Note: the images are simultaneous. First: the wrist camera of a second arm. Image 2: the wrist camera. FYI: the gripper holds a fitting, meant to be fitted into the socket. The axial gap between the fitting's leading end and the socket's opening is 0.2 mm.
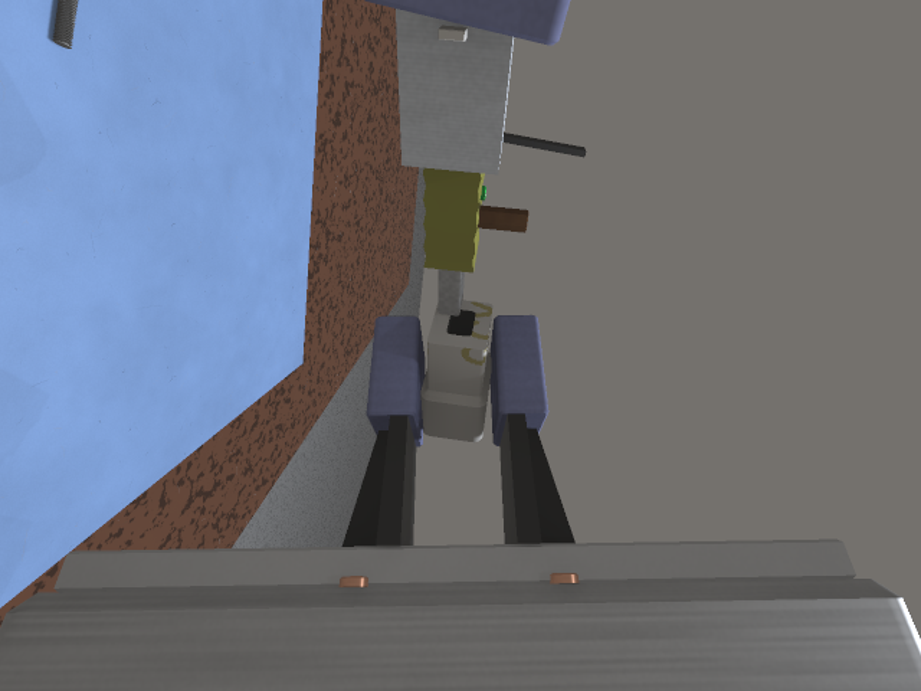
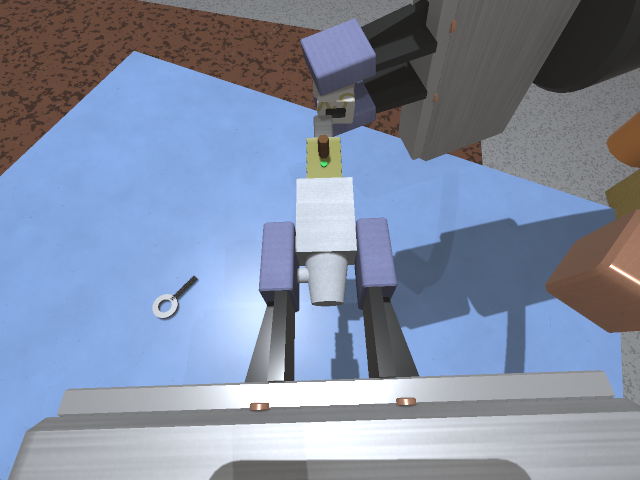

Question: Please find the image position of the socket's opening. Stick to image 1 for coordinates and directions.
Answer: (461, 322)
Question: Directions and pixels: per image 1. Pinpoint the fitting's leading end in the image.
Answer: (450, 304)
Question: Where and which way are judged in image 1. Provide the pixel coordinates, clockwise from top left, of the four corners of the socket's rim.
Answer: (452, 308), (476, 311), (471, 337), (445, 333)
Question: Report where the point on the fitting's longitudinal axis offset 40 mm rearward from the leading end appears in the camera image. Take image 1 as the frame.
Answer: (459, 100)
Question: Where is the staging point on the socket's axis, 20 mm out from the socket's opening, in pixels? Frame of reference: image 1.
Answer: (466, 236)
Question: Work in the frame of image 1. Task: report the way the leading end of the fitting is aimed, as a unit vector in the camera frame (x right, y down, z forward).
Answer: [-0.05, 0.73, 0.68]
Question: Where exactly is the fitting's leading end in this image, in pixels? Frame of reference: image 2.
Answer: (323, 119)
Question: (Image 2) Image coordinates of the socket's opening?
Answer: (335, 113)
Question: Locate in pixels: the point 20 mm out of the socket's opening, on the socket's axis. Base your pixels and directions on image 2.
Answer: (338, 154)
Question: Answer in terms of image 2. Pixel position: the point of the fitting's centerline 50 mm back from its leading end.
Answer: (325, 230)
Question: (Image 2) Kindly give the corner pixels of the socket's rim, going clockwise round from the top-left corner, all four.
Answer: (325, 108), (346, 108), (345, 117), (325, 118)
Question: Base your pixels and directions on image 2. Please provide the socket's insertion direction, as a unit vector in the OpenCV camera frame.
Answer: [-0.03, -0.92, 0.38]
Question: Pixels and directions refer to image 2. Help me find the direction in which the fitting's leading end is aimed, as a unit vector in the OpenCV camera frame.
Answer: [-0.02, -0.92, 0.39]
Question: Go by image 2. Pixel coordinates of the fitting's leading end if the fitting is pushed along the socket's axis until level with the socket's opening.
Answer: (323, 119)
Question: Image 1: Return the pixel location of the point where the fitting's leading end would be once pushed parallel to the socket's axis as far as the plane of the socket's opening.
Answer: (450, 305)
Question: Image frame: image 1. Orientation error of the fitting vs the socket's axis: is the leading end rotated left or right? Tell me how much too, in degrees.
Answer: 0 degrees
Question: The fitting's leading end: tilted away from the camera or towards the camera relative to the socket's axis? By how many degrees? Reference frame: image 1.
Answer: towards, 1 degree
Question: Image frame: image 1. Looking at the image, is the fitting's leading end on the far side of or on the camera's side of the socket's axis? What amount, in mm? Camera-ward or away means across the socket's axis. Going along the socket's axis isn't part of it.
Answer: far side, 5.4 mm
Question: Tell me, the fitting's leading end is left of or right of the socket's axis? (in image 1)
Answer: left
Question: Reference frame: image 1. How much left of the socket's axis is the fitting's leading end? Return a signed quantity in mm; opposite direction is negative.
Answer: 2.4
